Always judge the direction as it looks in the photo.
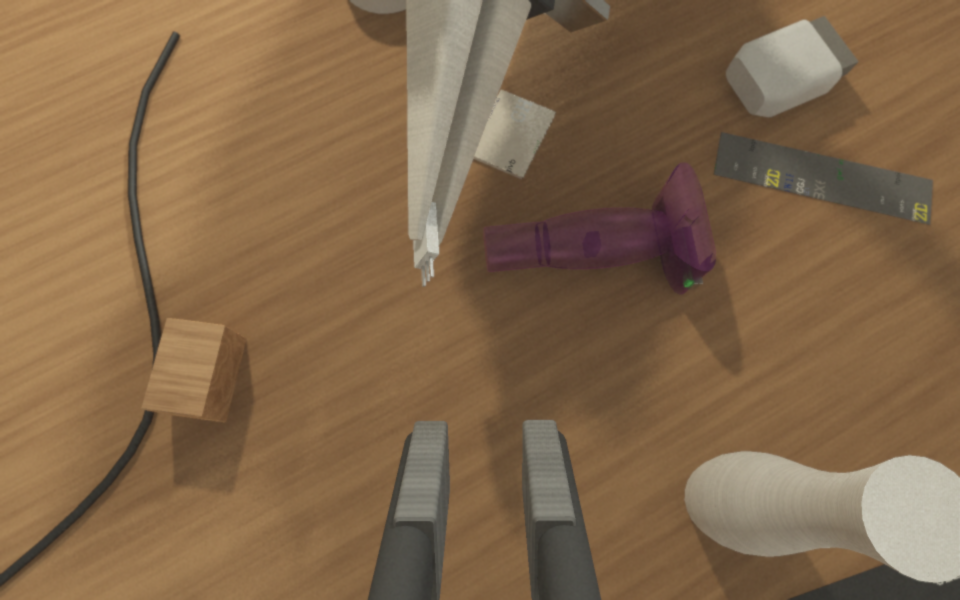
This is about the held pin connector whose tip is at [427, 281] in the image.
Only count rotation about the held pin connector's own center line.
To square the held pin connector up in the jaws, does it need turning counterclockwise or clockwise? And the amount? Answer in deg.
Clockwise, 14 degrees
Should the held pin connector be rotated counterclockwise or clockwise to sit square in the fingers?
Clockwise
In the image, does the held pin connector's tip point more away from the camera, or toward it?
Toward
